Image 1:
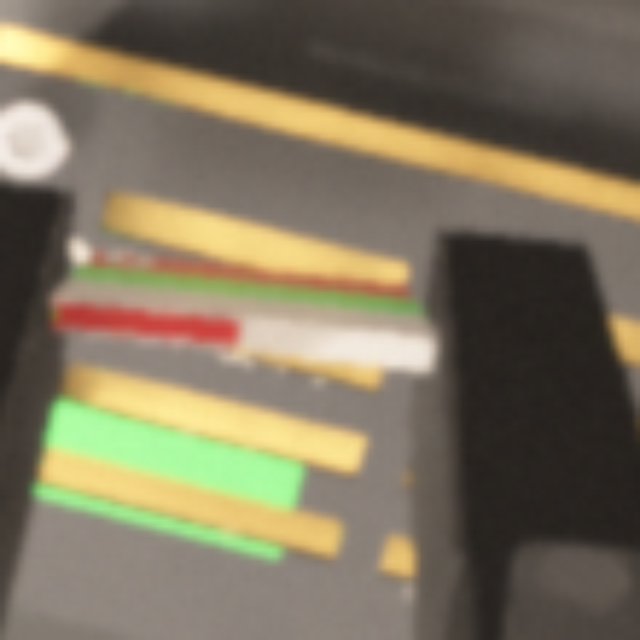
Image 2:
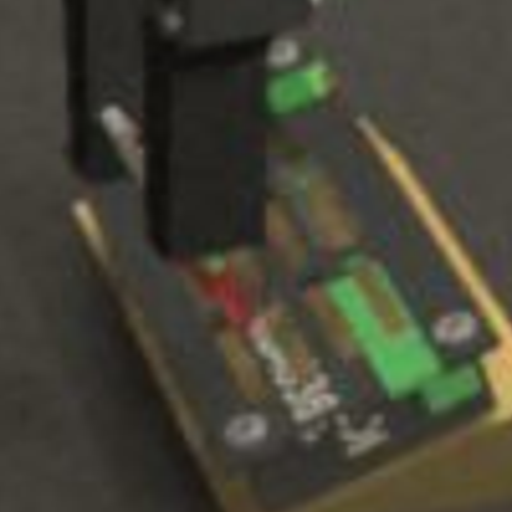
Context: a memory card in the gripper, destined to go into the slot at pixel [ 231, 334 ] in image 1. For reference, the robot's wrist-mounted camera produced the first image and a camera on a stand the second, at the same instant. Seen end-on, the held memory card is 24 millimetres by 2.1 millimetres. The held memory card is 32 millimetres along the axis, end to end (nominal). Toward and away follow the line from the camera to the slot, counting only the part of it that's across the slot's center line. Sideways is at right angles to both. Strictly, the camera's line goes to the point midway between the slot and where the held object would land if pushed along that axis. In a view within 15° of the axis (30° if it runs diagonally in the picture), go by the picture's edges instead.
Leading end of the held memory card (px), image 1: (248, 280)
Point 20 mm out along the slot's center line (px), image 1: (206, 391)
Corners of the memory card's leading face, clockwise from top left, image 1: (94, 250), (405, 283), (402, 310), (91, 277)
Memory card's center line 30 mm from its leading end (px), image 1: (243, 329)
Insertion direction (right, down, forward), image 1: [0.08, -0.11, 0.99]
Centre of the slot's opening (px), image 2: (286, 337)
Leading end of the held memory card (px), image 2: (222, 302)
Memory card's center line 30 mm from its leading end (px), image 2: (138, 145)
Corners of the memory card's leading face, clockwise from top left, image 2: (188, 278), (200, 270), (256, 326), (244, 334)
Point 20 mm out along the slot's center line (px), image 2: (245, 232)
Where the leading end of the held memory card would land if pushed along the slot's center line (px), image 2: (243, 355)
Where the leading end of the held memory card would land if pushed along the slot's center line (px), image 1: (258, 257)

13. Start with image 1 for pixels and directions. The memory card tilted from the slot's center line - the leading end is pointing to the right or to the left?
Left

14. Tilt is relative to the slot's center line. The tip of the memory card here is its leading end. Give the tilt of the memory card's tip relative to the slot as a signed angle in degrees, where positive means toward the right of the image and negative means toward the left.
-4°

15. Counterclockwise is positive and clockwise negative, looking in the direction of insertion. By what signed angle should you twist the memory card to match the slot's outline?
-8°

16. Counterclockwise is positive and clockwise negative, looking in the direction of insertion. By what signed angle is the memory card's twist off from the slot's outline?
+8°

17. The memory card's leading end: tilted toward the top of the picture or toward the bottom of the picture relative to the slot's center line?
Down

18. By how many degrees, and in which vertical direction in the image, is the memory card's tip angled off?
5° down

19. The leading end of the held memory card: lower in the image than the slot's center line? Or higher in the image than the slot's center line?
Higher

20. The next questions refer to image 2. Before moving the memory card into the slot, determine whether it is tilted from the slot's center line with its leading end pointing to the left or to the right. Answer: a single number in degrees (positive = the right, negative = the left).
6

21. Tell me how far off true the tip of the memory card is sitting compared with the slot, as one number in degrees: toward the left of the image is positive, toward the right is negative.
-6°
